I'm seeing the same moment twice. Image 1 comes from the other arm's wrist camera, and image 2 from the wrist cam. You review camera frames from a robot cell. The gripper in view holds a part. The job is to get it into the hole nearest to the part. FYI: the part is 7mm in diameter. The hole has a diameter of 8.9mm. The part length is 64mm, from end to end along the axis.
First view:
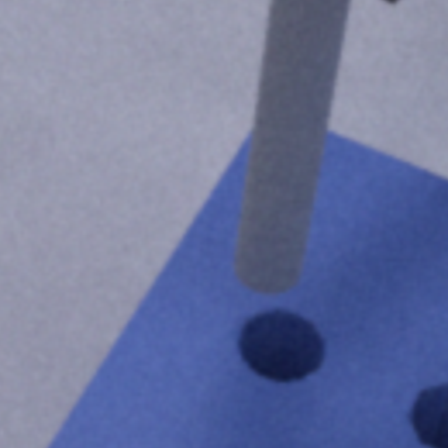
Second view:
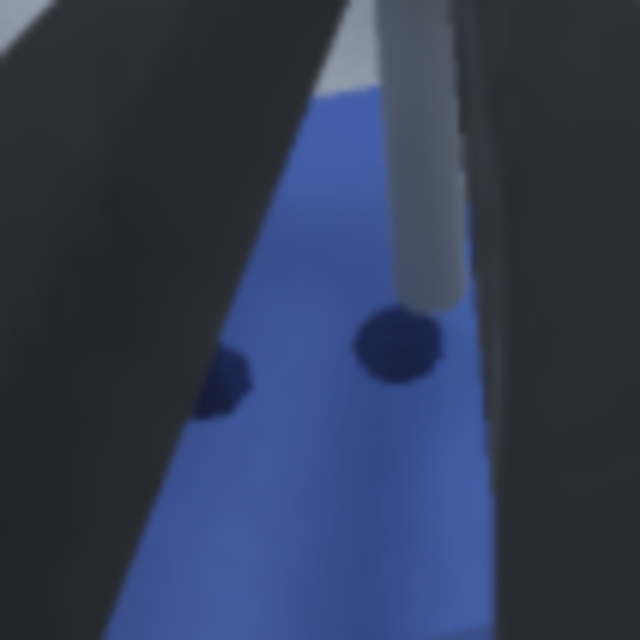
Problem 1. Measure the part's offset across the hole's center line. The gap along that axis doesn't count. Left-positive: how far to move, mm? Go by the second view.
3.3 mm

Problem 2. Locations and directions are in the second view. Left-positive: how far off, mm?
-3.3 mm

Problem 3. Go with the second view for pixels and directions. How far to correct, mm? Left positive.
3.3 mm

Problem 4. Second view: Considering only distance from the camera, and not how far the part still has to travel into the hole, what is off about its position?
It is too close to the camera

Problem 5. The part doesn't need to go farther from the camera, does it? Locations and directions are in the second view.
Yes, it does.
